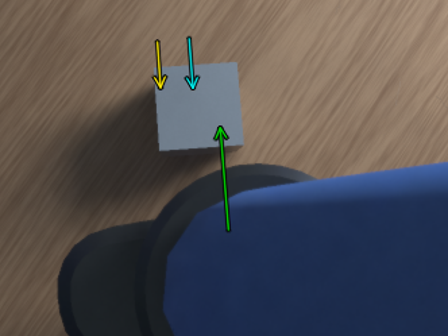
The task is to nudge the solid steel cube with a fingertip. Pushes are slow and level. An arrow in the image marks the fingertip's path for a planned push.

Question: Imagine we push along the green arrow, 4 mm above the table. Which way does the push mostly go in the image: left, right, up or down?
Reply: up

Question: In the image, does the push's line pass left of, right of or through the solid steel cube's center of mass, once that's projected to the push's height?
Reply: Right of it

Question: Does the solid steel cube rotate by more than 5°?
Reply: Yes
